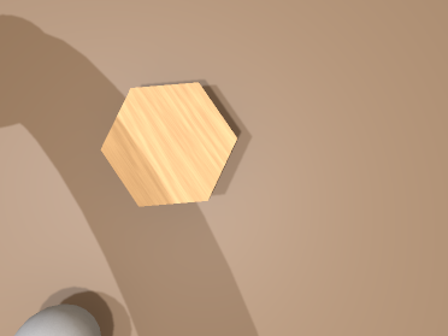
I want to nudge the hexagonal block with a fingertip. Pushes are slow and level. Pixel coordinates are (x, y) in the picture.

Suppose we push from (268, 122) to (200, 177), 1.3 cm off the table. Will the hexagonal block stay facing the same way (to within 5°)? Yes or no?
No
